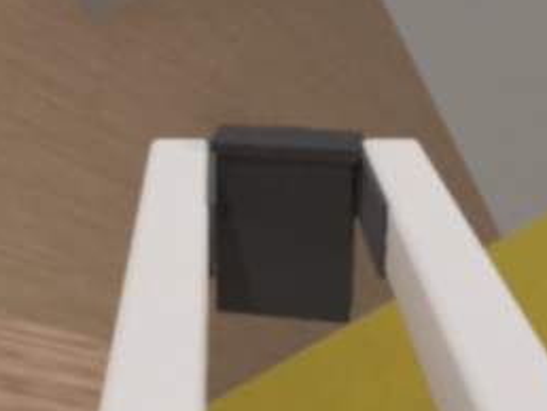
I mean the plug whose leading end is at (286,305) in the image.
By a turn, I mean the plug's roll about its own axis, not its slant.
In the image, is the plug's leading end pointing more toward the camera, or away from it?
away
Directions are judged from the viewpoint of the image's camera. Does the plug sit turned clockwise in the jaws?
yes
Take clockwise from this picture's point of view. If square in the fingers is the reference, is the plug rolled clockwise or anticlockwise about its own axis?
clockwise
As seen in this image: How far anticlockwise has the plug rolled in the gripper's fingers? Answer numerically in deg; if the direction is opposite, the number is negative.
-12.3
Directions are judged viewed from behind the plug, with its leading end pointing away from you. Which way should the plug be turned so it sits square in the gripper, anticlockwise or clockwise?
anticlockwise
